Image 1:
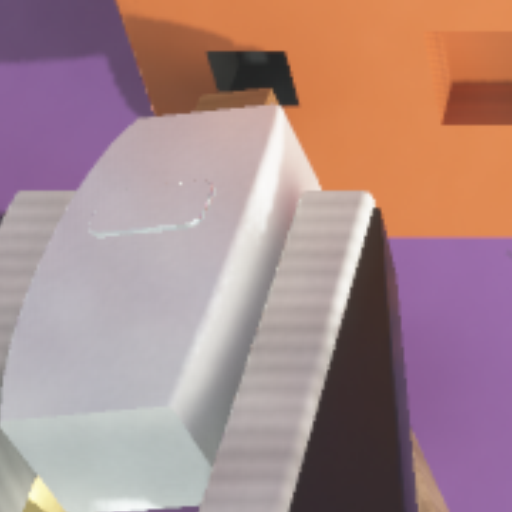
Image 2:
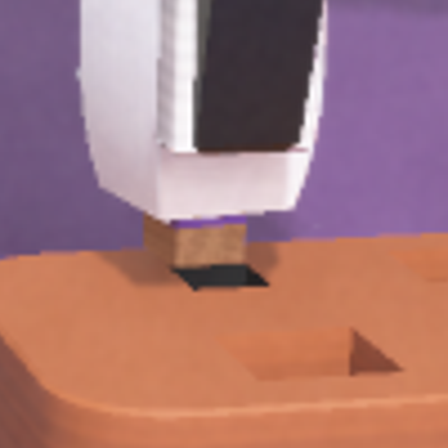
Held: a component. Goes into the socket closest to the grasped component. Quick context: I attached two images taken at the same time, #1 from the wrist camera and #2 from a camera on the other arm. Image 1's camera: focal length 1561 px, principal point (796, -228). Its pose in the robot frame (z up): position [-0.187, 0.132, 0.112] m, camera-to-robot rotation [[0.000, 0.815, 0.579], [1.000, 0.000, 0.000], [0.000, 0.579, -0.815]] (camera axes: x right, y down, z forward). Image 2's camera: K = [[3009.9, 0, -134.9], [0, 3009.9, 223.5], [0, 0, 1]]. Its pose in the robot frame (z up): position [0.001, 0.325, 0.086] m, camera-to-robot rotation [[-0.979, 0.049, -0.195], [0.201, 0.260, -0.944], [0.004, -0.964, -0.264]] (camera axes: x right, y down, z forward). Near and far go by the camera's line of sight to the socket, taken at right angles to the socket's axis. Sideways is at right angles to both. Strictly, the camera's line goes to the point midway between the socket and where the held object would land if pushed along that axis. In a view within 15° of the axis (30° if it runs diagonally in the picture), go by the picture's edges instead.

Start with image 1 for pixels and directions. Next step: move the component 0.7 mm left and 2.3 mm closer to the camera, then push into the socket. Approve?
No. Turn the component 8.4 deg clockwise, as seen from its rear end. Then make that move, and guide it straight in.
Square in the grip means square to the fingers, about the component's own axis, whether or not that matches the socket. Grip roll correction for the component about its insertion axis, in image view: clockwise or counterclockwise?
clockwise
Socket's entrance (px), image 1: (253, 79)
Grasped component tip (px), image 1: (249, 114)
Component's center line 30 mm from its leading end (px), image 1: (136, 414)
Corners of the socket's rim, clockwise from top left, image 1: (205, 51), (285, 51), (300, 107), (222, 107)
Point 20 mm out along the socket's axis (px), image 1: (184, 261)
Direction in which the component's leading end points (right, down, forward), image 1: [0.00, -0.58, 0.82]
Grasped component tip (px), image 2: (193, 255)
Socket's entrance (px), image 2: (220, 276)
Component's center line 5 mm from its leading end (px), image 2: (195, 200)
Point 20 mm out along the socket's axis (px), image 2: (228, 54)
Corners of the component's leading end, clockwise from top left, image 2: (143, 248), (210, 242), (244, 261), (175, 268)
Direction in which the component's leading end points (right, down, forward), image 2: [0.00, 0.96, 0.26]
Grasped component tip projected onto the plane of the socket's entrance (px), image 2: (192, 277)
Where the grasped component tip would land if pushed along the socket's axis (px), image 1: (255, 98)
